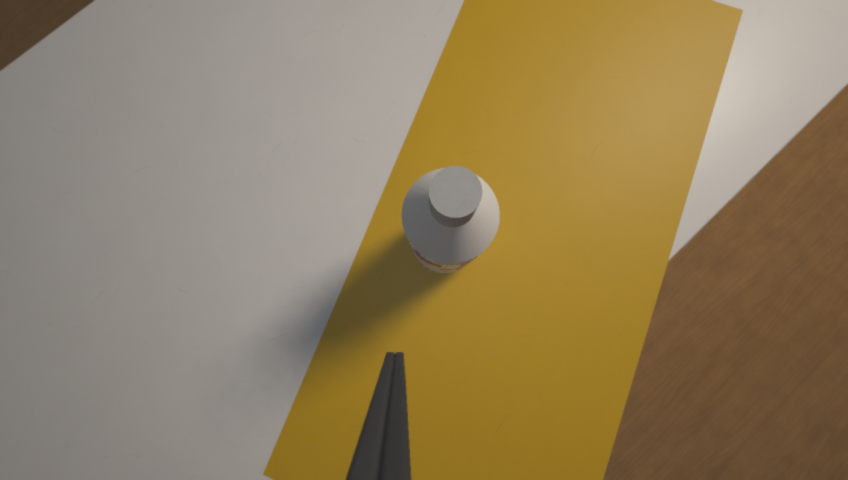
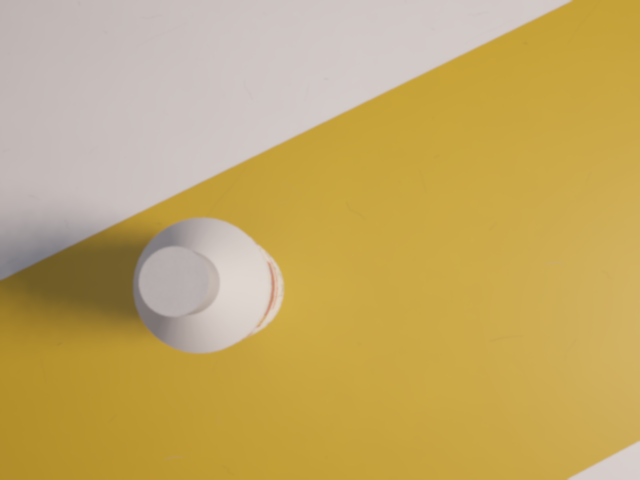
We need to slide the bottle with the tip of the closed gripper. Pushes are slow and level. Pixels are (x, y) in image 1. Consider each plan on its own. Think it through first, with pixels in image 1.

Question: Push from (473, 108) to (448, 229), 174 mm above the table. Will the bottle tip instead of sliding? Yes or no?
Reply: Center of mass: (447, 228)
The push is 174 mm up, and the edge of the base is 33 mm past the center of mass.
Tipping takes table friction over about 0.2, and most tables have more.
Answer: Yes

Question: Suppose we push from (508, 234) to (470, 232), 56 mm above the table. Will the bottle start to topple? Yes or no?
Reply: Center of mass: (447, 228)
The push is 56 mm up, and the edge of the base is 33 mm past the center of mass.
Tipping takes table friction over about 0.6, and most tables have less.
Answer: No
